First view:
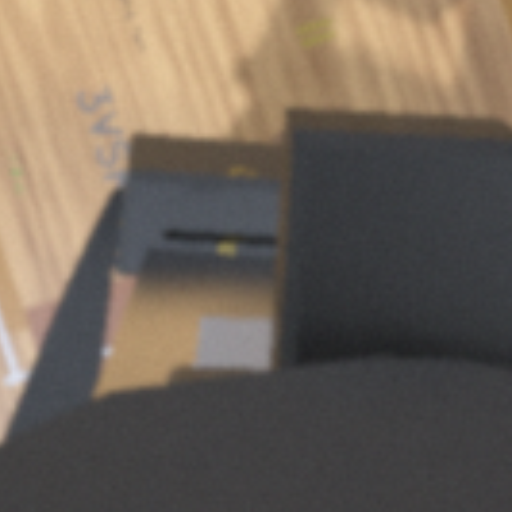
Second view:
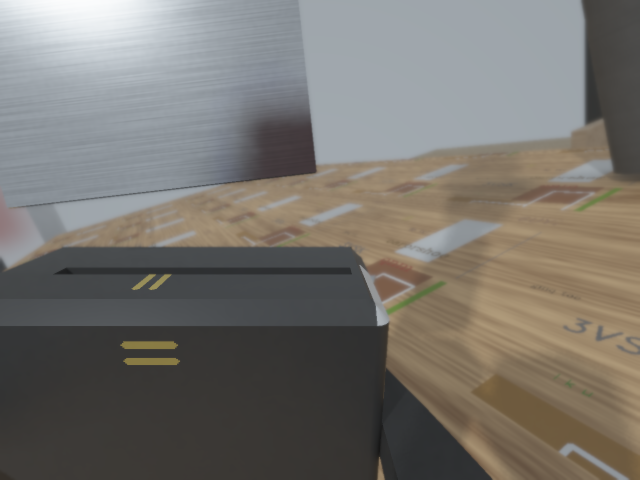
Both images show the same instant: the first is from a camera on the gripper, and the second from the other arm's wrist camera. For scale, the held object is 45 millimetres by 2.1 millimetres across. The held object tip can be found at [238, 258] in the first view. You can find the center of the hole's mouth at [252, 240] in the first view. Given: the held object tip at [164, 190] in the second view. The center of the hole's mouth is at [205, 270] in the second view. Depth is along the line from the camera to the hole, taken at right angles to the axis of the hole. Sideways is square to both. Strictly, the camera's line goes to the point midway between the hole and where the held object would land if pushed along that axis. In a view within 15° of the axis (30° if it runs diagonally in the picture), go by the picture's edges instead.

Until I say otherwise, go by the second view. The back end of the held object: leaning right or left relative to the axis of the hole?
left
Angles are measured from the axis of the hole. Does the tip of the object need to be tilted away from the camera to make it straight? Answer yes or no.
yes
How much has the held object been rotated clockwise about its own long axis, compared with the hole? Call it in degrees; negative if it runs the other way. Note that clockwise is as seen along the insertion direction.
-1
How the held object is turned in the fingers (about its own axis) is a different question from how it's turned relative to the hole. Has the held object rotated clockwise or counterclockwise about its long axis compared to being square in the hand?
clockwise
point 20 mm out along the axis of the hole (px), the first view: [262, 271]
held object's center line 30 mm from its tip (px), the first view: [238, 302]
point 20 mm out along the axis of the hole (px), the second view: [192, 137]
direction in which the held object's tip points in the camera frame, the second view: [0.11, 0.97, 0.21]
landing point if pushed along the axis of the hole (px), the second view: [174, 270]
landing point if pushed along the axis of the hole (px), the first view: [234, 239]
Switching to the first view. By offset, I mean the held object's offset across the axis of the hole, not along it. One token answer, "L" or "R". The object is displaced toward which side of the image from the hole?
L
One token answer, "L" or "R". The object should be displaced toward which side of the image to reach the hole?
R
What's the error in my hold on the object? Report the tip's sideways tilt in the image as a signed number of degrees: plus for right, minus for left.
4°
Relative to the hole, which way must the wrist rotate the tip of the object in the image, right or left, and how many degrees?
Left, 4 degrees
